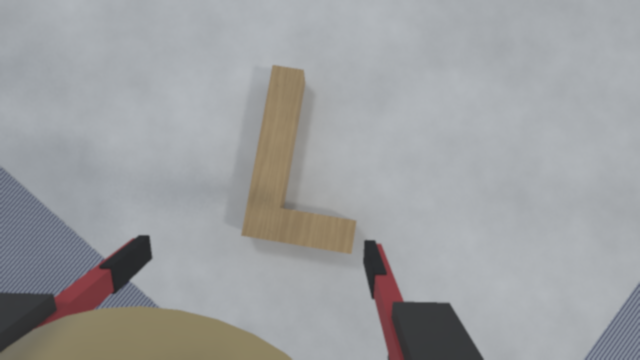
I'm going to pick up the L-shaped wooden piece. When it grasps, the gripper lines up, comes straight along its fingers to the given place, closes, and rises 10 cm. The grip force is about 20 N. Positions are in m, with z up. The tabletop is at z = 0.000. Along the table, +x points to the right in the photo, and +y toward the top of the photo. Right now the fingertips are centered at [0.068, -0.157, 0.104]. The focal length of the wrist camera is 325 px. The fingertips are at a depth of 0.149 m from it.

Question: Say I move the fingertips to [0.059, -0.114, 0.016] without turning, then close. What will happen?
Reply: It's held firmly, and lifts cleanly.

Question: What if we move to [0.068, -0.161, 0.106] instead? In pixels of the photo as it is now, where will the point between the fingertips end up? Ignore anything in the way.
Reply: [256, 258]

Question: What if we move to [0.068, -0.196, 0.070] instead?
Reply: [268, 313]

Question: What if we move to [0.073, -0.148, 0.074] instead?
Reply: [277, 227]

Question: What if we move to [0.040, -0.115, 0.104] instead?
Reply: [200, 158]

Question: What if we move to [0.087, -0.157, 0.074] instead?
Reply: [303, 243]

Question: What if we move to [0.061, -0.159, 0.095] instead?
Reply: [246, 252]

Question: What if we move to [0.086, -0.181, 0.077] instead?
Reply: [299, 290]

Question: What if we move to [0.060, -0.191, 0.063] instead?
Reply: [256, 301]
